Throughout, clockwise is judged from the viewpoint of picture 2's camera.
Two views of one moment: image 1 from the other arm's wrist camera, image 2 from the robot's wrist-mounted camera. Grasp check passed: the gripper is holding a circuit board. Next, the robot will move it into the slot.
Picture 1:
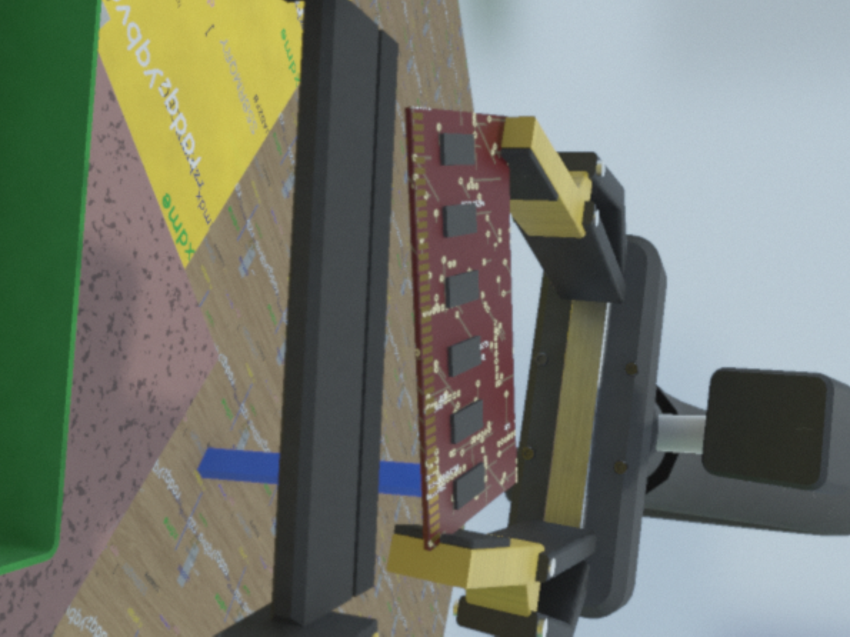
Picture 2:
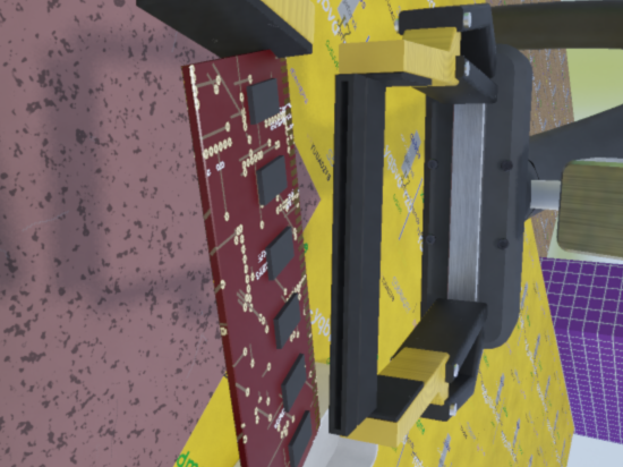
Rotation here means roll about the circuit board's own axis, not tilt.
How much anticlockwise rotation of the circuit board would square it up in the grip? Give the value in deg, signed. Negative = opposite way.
0
